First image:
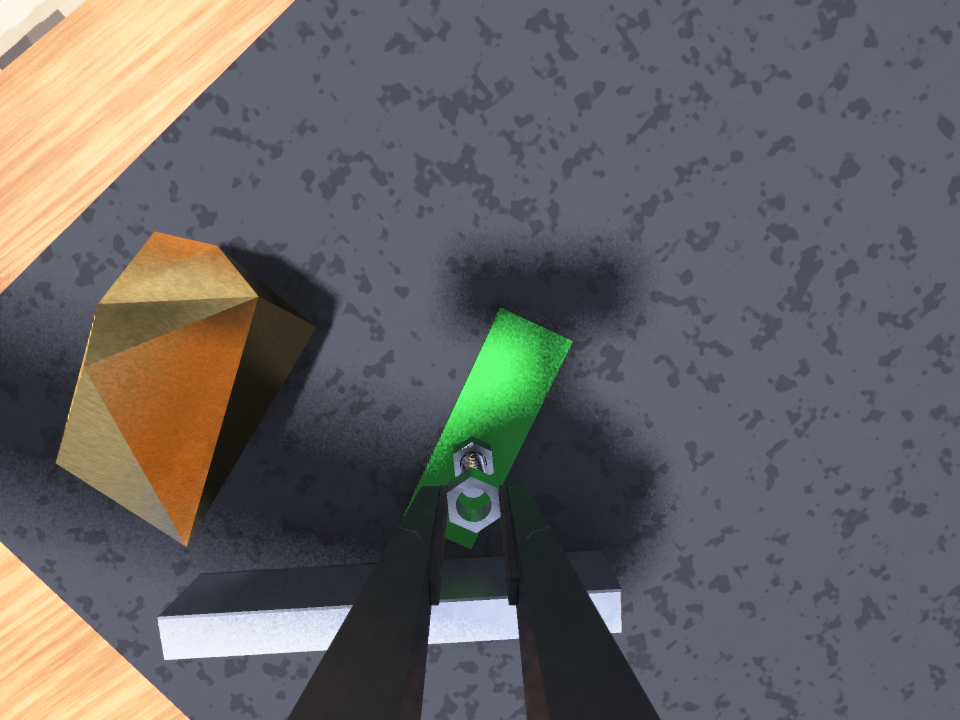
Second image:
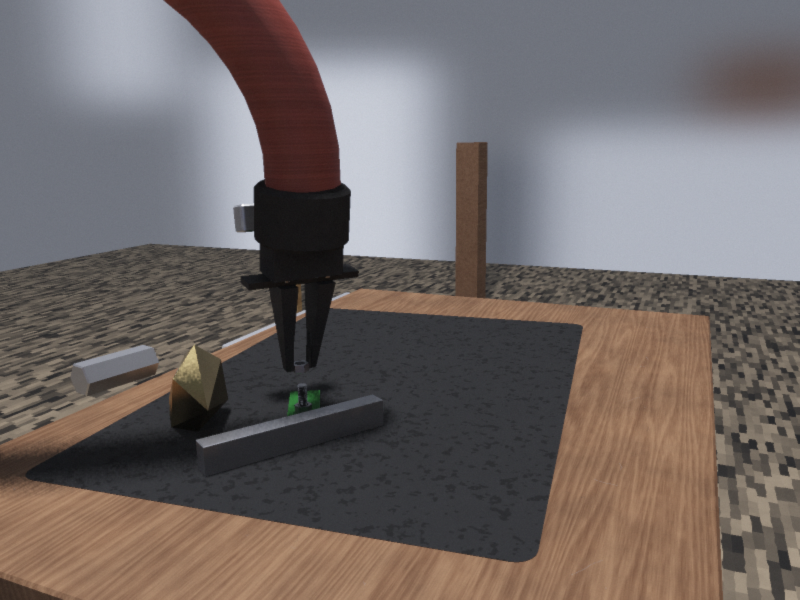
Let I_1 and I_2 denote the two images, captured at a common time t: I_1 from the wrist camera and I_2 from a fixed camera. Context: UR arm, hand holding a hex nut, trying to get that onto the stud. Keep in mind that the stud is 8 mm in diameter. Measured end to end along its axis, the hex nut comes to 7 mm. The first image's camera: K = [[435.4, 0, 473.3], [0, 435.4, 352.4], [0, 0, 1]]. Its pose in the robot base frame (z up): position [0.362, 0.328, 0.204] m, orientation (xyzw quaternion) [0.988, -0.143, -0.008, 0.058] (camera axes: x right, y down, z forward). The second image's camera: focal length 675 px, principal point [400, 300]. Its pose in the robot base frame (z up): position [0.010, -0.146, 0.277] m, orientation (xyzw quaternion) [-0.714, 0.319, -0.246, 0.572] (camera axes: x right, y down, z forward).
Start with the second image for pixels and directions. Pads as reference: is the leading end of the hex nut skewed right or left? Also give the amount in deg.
Unclear from this view: somewhere between 25° left and 5° right. I'd look again from closer, or from another side.

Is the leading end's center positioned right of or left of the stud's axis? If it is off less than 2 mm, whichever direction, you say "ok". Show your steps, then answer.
Leading end at [300, 370], stud at [302, 384]
Gap along the axis ≈ 11.3 mm
Pushed straight on, it lands at [300, 383]
Its miss has a component of 1.2 px left
Scale that way ≈ 1.21 px/mm
Offset = 1.2 / 1.21 = 1.0 mm
Answer: ok

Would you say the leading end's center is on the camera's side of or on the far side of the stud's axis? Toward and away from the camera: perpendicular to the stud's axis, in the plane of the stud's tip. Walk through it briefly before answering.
The second image: leading end at [300, 370], stud at [302, 384]
The first image: leading end at [473, 493], stud at [473, 485]
Let g be the gap along the axis, d the offset away from the second image's camera, and s the offset to the right in the second image
s ≈ -1.0 mm
In the second image it looks 11.6 mm out along the axis: 0.94 g + 0.34 d = 11.6
In the first image it looks 1.8 mm out along the axis: 0.4 g - 0.85 d + 0.34 s = 1.8
Solving: g = 11.3 mm, d = 2.8 mm
Answer: Far side
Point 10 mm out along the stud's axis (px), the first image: [473, 501]
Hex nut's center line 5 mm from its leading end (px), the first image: [473, 501]
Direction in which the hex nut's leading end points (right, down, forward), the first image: [0.00, -0.12, 0.99]
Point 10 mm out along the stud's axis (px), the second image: [301, 373]
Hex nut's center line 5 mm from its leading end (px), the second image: [299, 365]
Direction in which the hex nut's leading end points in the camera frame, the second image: [0.01, 0.97, 0.22]
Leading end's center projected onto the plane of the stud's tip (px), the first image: [473, 476]

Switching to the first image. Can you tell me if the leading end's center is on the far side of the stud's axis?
No
